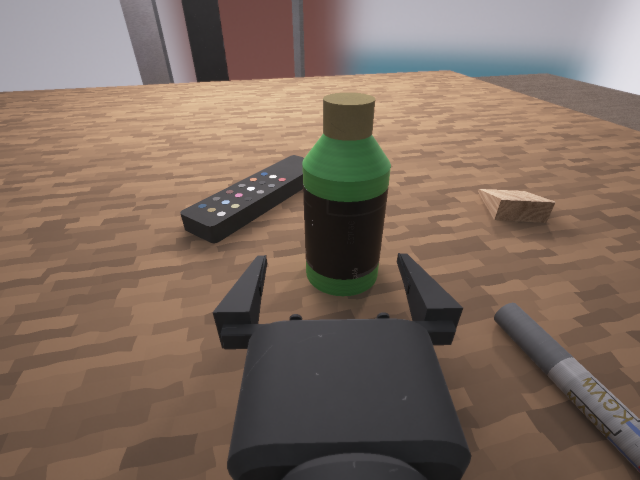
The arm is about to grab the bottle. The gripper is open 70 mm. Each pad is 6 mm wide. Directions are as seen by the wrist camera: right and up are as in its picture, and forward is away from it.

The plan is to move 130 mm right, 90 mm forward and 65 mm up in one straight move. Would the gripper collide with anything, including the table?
Yes.

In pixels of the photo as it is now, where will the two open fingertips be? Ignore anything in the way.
(447, 172) and (534, 171)

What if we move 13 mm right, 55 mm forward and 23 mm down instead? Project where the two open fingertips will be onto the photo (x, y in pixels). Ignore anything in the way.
(297, 288) and (398, 287)

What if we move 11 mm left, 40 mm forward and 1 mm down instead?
(258, 257) and (366, 256)

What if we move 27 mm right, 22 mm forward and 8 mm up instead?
(318, 243) and (434, 242)

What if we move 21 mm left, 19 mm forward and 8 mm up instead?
(235, 243) and (354, 242)
